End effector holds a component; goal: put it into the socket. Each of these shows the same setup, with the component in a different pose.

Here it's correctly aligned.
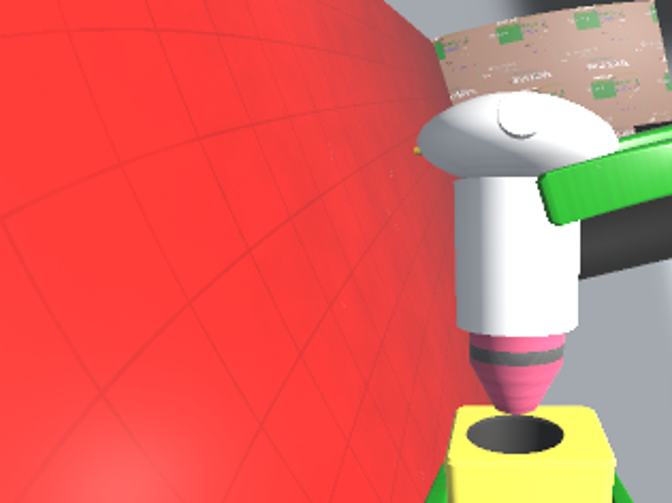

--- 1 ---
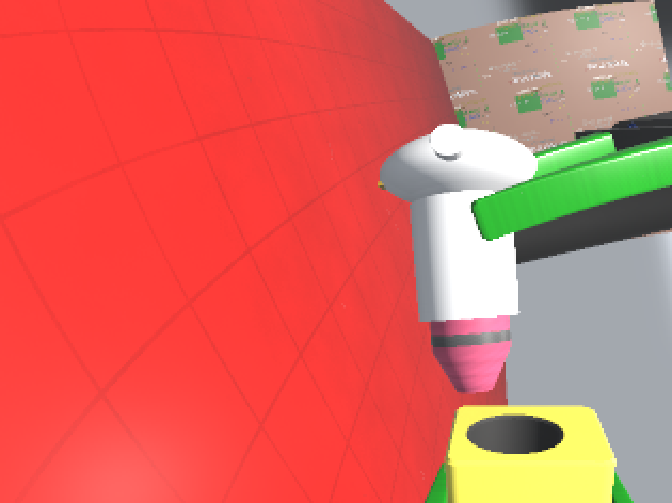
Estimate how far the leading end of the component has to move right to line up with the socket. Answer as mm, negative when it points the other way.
13.5
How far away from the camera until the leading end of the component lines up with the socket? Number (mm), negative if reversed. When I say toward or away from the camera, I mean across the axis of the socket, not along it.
-26.9
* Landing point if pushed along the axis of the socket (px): [475, 403]

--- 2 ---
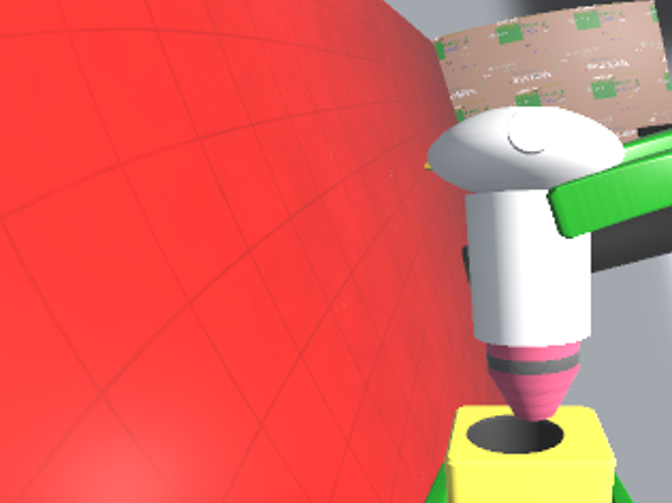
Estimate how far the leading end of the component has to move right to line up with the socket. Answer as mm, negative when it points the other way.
-5.9
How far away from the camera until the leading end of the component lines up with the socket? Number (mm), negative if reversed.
-3.2
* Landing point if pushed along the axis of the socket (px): [533, 429]

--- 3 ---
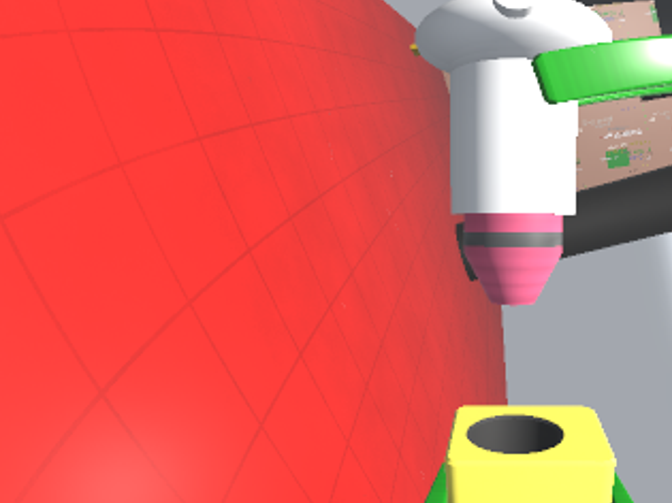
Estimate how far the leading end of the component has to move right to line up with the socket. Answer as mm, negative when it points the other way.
1.2
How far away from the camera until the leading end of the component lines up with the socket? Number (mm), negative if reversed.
-2.6
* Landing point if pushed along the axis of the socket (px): [511, 429]

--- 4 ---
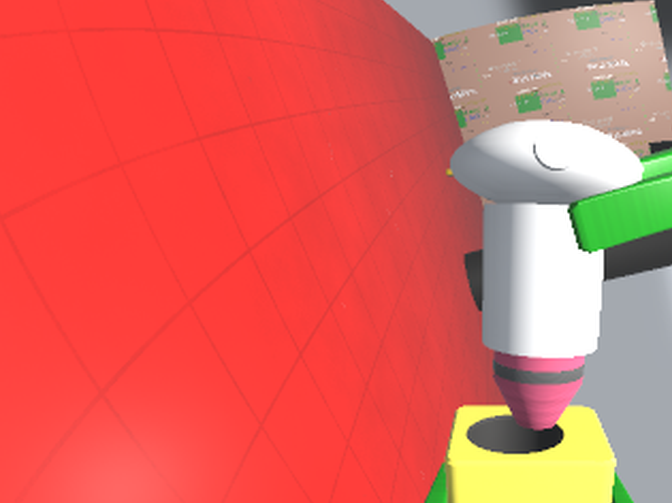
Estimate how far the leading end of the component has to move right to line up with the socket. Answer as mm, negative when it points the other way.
-6.5
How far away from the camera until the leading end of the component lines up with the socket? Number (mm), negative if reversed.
-5.1
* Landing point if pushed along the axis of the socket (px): [535, 426]

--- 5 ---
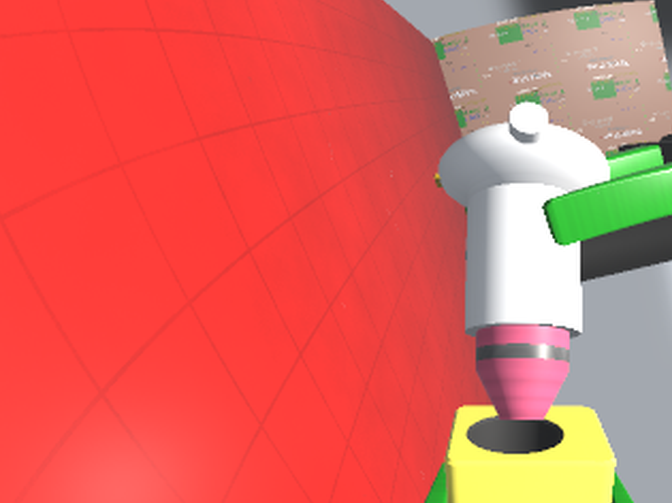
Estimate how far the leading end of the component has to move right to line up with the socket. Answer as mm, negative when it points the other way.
-1.8
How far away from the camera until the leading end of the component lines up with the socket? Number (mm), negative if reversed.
6.1
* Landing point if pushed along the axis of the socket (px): [521, 440]

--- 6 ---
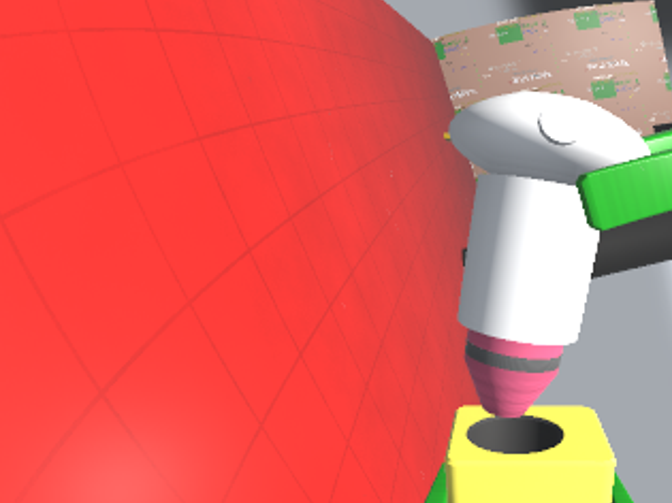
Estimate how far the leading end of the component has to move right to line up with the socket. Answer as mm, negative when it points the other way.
3.8
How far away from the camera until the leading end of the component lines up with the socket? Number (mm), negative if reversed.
1.9
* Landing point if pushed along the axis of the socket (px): [503, 435]

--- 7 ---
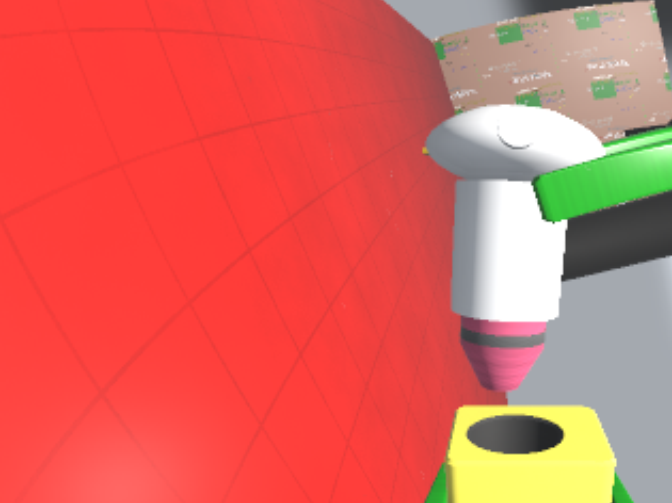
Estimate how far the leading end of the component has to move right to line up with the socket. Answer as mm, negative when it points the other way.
5.3
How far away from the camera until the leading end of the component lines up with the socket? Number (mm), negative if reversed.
-19.3
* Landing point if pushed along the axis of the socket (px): [499, 410]
